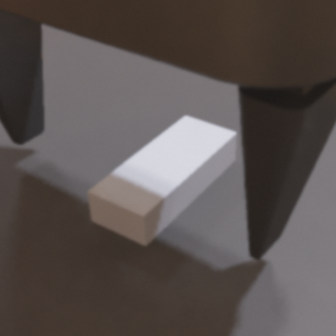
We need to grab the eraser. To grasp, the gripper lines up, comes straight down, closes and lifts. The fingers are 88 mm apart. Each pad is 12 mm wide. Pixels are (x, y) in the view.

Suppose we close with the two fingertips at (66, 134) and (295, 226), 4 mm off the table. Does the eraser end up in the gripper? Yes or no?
Yes
